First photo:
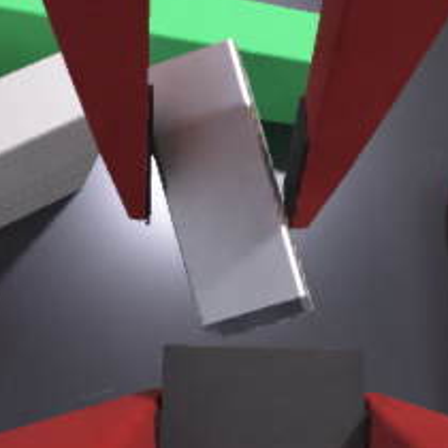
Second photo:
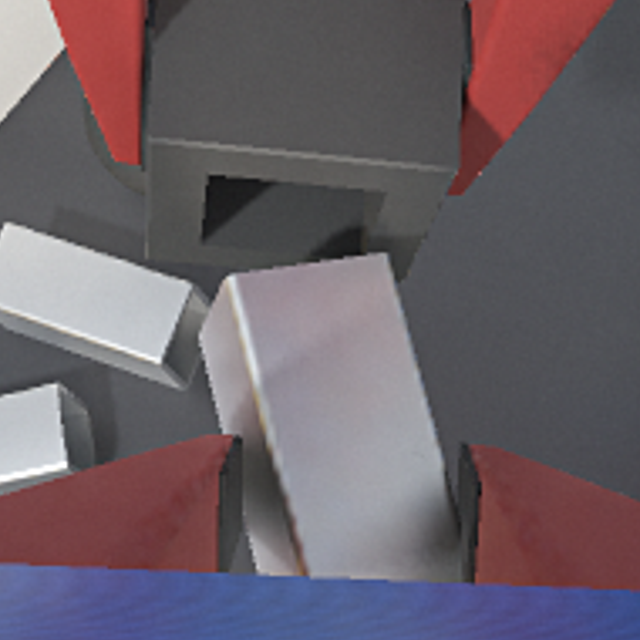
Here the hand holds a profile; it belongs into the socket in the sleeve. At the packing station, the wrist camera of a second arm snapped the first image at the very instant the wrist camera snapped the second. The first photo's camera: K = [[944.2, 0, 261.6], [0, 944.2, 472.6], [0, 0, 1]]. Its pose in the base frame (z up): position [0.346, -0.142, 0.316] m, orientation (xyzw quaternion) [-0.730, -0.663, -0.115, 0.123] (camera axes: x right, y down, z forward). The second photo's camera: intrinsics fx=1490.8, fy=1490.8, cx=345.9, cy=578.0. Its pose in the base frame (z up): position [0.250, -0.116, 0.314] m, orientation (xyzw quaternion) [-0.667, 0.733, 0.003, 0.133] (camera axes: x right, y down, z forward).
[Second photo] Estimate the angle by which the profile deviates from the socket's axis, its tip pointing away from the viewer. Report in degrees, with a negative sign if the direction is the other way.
-1
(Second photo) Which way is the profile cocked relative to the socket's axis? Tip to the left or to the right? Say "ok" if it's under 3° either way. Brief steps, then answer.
Tip at [290, 297]
30 mm back along its center line: [352, 535]
If it were straight, that would be at [278, 541]
The difference has a component of 74.1 px to the right
At about 8.56 px/mm, that's 74.1 / 8.56 = 8.7 mm
Its tail end leans asin(8.7 / 30) = 17° that way, so its tip points to the left
So: Left
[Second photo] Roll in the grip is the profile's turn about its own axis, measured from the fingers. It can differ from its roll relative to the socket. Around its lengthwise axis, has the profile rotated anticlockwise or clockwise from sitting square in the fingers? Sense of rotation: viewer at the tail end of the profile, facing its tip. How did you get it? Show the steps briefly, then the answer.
Across its tip, its midline runs from [210, 309] to [368, 285]
Square in the fingers, that would run from [209, 316] to [371, 277]
So it's rolled about 15° clockwise
So: Clockwise
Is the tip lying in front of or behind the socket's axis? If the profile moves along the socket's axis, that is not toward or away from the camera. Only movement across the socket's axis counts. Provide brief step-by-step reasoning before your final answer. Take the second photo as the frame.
The second photo: tip at [290, 297], socket at [289, 219]
The first photo: tip at [260, 318], socket at [263, 360]
Let g be the gap along the axis, d the offset away from the second photo's camera, and s the offset to the right in the second photo
s ≈ 0.6 mm
In the second photo it looks 9.0 mm out along the axis: 0.92 g + 0.4 d = 9.0
In the first photo it looks 7.9 mm out along the axis: 0.99 g - 0.14 d + 0.01 s = 7.9
Solving: g = 8.4 mm, d = 3.1 mm
So: Behind
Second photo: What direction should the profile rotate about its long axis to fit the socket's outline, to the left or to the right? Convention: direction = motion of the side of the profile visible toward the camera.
Left
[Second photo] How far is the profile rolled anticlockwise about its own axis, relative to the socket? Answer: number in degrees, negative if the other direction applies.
-7
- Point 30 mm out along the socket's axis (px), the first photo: [266, 200]
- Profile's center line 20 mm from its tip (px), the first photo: [231, 217]
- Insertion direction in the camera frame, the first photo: [-0.02, 1.00, -0.03]
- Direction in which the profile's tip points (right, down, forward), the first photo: [0.27, 0.96, -0.02]
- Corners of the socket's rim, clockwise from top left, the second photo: [207, 174], [387, 191], [361, 259], [200, 245]
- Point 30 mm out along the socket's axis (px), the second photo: [276, 464]
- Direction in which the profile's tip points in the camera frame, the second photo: [-0.25, -0.96, 0.14]
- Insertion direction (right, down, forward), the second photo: [0.04, -0.98, 0.18]
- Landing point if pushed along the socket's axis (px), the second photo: [293, 230]
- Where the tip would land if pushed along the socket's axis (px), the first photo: [259, 363]
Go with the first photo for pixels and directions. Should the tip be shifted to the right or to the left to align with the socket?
Right
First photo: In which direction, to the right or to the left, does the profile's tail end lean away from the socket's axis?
Left
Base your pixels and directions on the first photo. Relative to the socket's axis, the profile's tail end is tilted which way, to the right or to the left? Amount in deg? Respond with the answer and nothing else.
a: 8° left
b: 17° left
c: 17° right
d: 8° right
b
